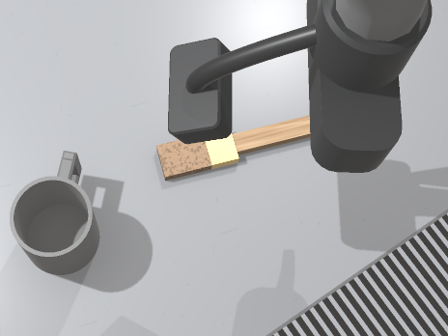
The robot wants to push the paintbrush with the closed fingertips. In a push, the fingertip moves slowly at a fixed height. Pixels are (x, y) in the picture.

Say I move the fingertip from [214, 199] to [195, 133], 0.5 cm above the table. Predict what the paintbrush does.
It slides, and turns clockwise by about 30° (seen from above).
